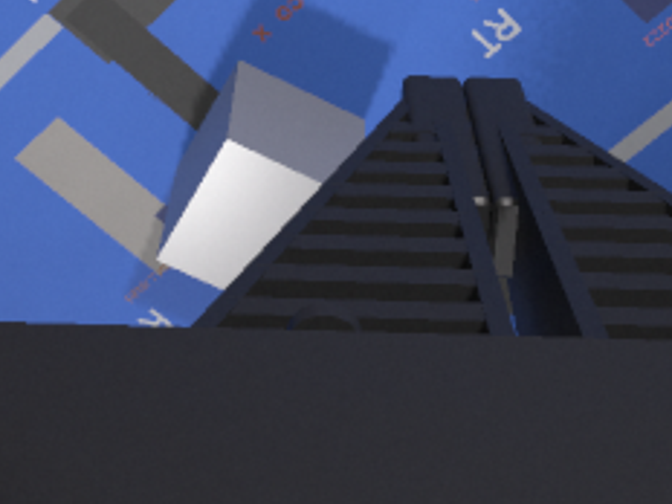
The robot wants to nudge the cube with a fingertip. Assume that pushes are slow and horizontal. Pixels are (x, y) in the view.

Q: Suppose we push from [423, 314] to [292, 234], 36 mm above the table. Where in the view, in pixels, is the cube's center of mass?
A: [266, 186]

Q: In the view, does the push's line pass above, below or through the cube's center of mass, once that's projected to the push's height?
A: Through it

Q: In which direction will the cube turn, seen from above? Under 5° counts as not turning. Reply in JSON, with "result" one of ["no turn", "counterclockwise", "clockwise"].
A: {"result": "no turn"}
